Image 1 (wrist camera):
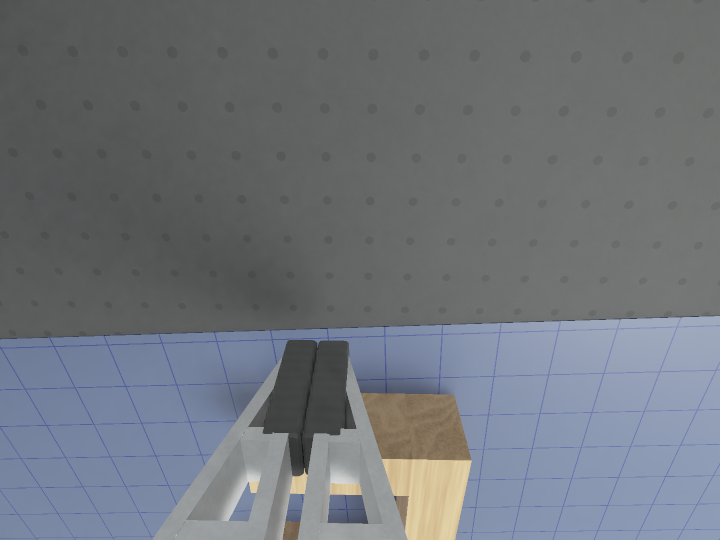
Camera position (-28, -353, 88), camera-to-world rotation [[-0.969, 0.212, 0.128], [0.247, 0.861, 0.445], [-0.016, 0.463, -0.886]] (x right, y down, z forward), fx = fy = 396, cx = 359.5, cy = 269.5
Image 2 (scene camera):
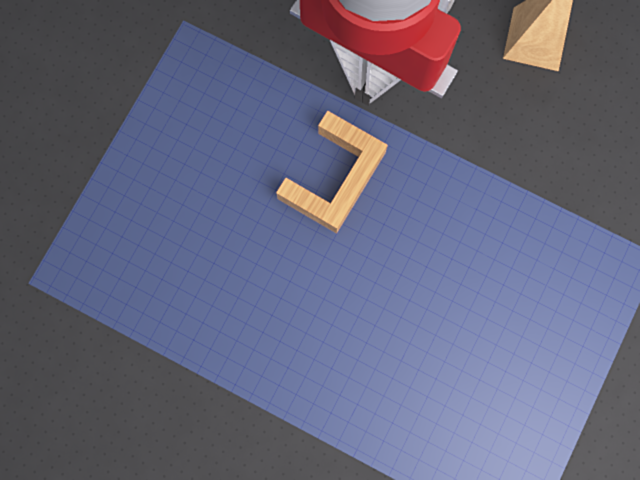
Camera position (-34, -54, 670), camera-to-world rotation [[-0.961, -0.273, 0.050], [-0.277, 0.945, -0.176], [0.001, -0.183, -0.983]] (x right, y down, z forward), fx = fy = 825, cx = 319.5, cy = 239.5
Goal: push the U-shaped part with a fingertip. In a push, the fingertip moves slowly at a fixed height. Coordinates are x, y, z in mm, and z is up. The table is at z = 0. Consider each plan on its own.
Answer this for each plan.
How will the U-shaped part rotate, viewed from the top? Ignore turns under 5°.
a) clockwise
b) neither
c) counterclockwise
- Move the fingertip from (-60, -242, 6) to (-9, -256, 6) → c
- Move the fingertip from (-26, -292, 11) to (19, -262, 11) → c
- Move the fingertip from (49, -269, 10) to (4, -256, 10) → a
